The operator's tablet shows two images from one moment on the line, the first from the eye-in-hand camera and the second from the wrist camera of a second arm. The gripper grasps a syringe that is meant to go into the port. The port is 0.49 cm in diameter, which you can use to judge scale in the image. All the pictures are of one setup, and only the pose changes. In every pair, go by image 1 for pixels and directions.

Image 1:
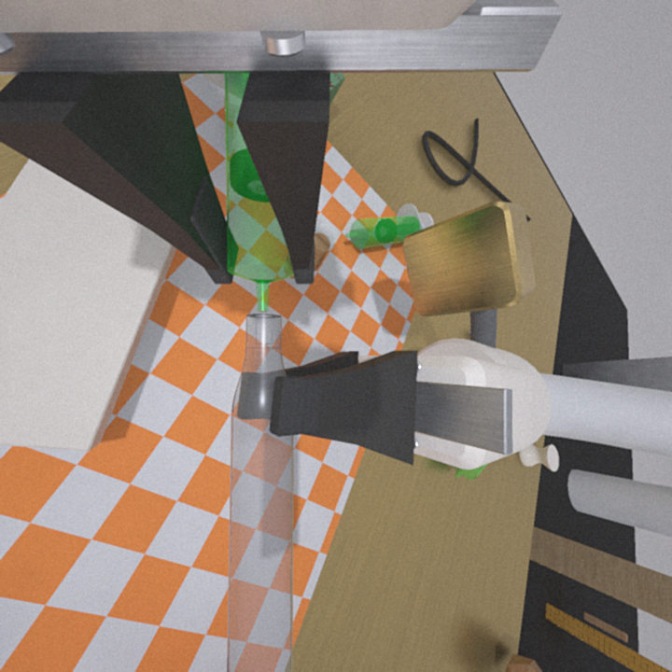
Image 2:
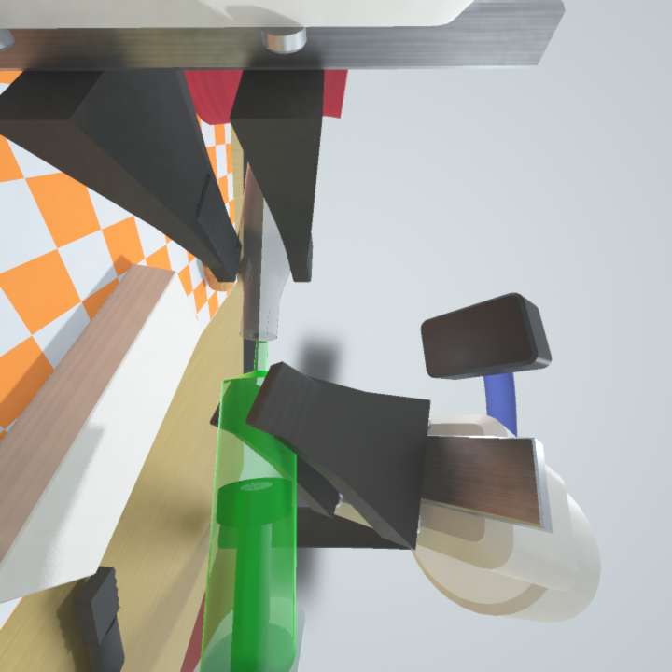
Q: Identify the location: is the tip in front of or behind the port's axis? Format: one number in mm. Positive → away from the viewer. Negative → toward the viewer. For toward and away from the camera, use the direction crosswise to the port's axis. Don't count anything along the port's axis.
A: -1
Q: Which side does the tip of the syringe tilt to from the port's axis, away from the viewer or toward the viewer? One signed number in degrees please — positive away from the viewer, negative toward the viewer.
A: 3.1
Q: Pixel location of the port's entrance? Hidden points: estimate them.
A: (264, 316)

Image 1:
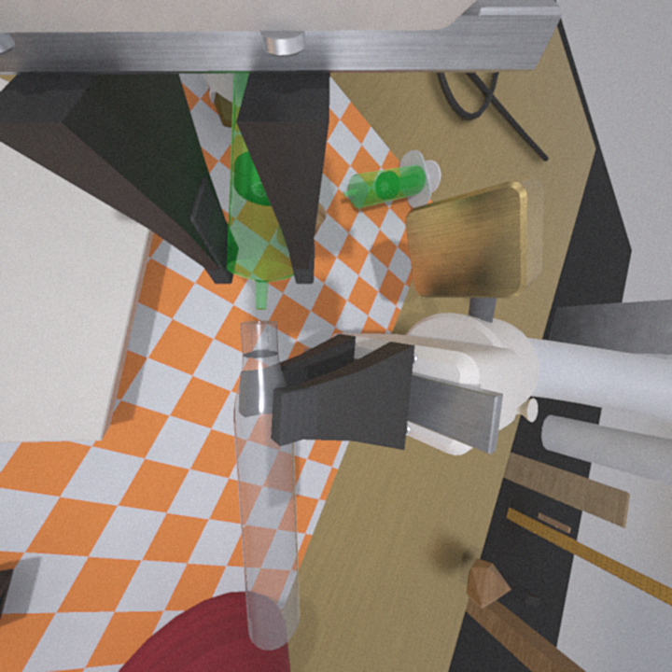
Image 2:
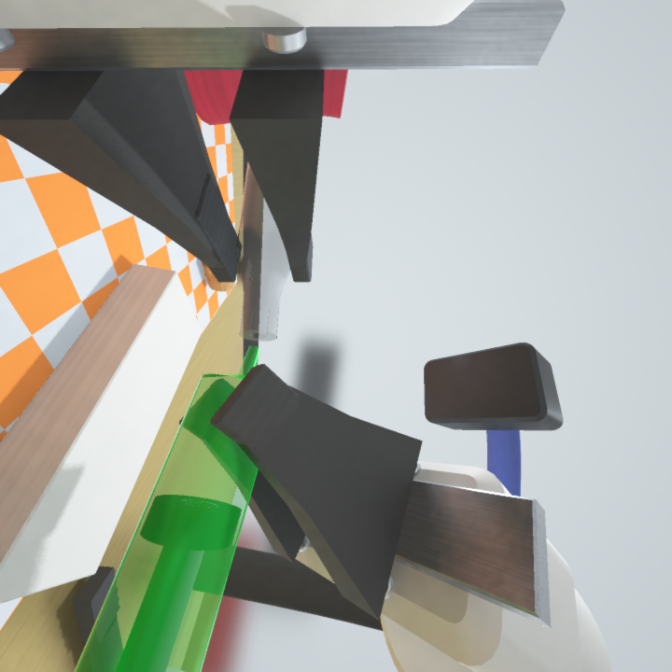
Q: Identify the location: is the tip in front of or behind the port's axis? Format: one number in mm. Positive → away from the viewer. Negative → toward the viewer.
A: 1
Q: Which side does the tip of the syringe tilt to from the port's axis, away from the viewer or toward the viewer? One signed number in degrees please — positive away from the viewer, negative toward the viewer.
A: -13.3
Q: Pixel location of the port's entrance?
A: (259, 322)
